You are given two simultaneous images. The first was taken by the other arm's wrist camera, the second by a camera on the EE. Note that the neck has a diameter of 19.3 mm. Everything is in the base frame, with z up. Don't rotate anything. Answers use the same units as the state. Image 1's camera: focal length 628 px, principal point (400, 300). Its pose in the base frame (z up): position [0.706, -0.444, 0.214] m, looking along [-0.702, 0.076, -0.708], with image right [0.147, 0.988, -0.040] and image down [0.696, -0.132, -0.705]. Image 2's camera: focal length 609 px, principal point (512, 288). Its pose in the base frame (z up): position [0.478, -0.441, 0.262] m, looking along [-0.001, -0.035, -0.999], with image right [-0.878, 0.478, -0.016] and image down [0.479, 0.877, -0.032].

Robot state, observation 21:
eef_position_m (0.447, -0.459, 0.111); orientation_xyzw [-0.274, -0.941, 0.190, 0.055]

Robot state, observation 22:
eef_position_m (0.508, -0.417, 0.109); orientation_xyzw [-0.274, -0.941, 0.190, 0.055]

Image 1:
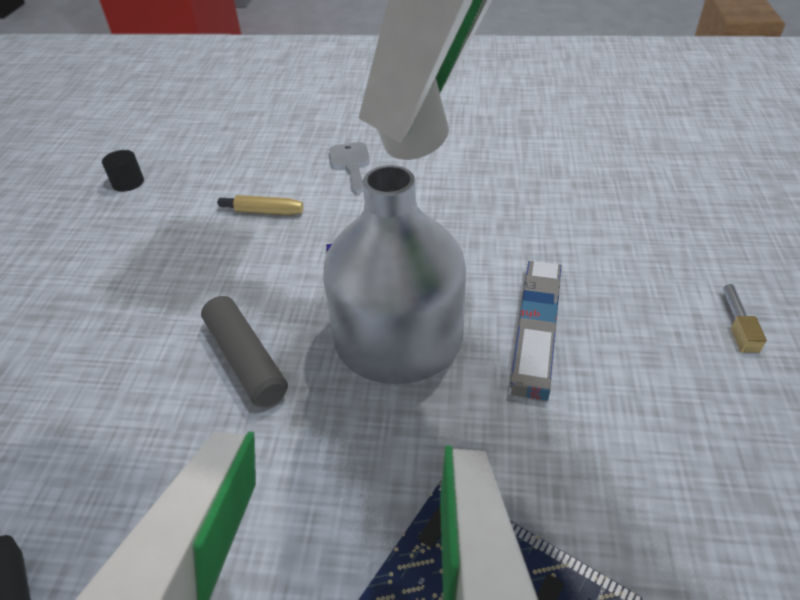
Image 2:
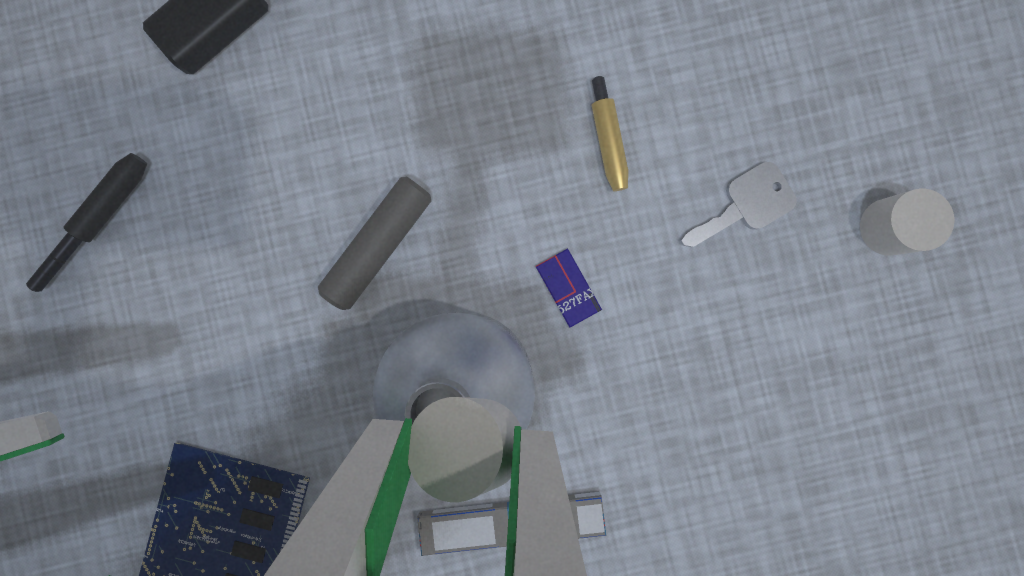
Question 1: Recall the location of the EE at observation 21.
(0.447, -0.459, 0.111)

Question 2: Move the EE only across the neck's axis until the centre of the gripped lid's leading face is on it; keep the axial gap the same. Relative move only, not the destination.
(0.009, -0.012, 0.000)
